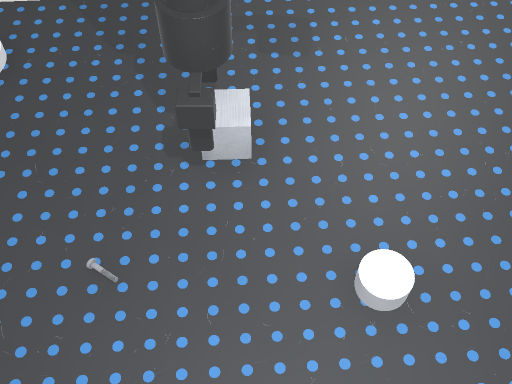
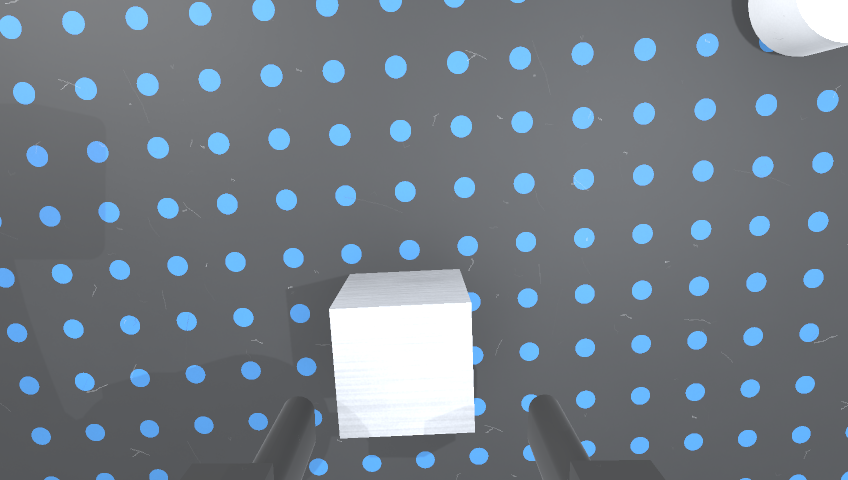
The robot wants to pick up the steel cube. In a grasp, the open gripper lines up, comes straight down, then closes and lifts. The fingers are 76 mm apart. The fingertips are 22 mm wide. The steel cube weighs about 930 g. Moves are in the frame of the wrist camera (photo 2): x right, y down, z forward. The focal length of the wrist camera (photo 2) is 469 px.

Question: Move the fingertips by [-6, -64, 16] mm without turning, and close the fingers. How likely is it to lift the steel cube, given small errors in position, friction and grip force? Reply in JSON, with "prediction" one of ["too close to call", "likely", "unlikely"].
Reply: {"prediction": "unlikely"}
